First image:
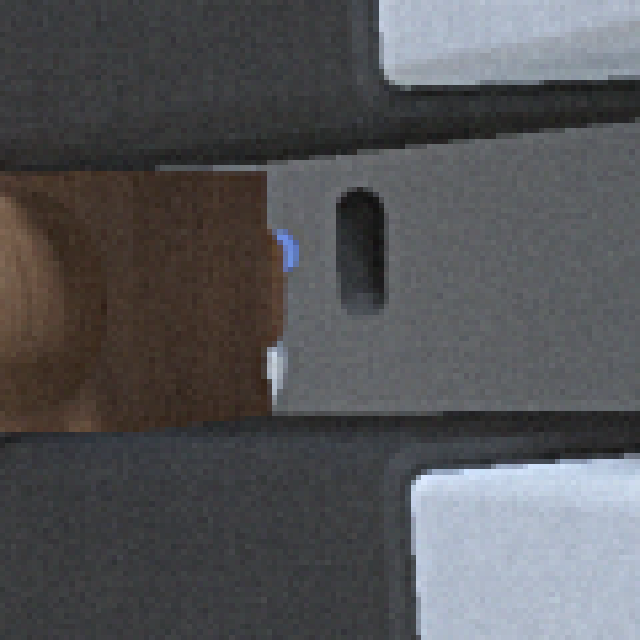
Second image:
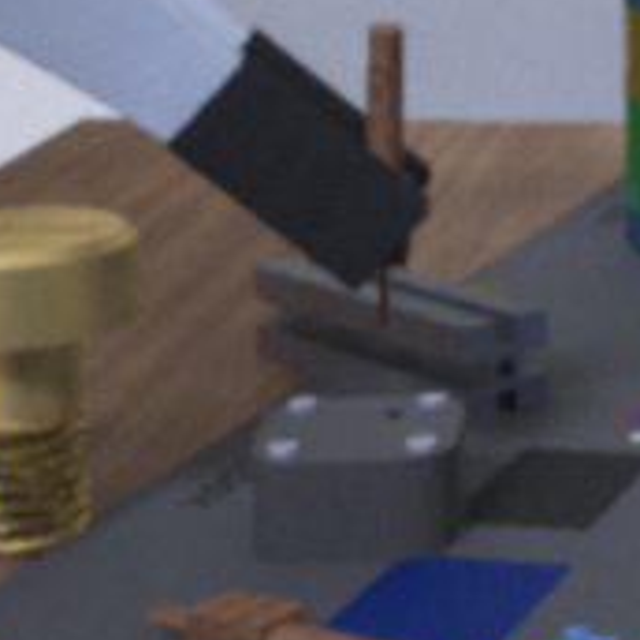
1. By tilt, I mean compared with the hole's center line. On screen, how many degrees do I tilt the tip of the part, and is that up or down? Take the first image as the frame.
5°, up

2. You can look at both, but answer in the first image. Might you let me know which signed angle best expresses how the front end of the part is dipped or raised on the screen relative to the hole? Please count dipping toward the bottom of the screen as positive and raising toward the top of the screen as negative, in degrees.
+5°

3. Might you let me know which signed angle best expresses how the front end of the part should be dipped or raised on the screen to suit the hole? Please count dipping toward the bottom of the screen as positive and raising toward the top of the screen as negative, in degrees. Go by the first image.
-5°

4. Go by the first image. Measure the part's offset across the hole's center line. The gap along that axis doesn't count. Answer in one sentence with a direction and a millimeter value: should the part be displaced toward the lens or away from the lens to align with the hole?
It should be displaced 1.3 mm away from the lens.

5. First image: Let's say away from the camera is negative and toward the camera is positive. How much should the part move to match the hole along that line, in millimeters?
-1.3 mm

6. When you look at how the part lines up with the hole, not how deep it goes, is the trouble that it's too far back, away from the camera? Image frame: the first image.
No
